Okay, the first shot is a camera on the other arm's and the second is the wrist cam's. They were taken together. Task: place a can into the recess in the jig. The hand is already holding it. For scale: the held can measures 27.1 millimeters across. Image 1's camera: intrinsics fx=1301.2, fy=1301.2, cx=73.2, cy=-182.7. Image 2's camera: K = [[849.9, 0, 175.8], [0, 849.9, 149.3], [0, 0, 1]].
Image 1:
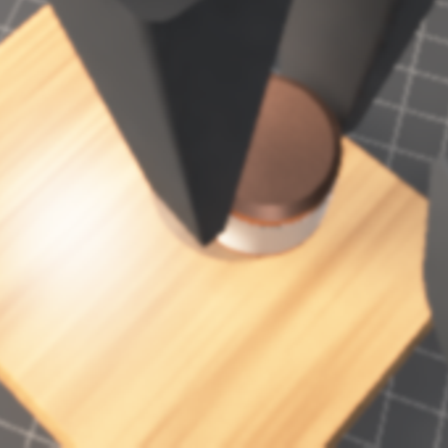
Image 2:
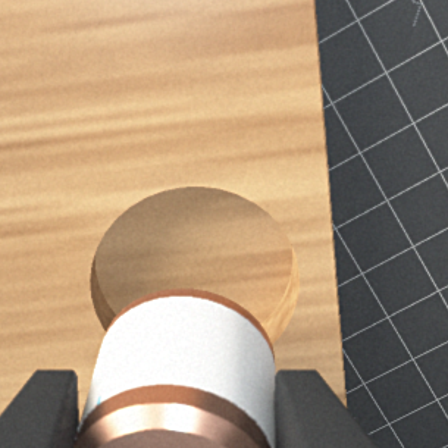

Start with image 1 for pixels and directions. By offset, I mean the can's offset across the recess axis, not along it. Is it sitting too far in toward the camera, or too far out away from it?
Too far in toward the camera
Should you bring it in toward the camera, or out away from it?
Out away from it
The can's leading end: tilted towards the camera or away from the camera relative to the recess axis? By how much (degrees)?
away, 10 degrees
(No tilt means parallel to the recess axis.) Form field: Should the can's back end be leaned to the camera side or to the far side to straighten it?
The back end should be leaned 10° to the far side.
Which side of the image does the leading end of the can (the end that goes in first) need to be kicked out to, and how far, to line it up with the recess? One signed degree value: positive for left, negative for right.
-2°
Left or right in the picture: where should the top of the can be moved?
Left
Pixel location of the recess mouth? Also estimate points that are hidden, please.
x=234, y=180
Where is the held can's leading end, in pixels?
x=257, y=189
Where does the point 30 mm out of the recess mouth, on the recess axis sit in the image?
x=239, y=105
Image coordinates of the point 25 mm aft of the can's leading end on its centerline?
x=266, y=148
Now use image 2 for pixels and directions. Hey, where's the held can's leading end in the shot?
x=189, y=352
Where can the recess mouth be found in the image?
x=194, y=284
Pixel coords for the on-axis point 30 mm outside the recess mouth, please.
x=199, y=387
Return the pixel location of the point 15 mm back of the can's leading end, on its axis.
x=179, y=419
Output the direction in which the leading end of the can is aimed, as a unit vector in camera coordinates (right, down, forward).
[0.10, -0.42, 0.90]
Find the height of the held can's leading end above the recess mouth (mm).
8.9 mm
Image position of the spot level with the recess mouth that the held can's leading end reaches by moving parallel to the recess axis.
x=188, y=324
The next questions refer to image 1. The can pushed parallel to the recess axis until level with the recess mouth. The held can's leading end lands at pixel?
x=255, y=210
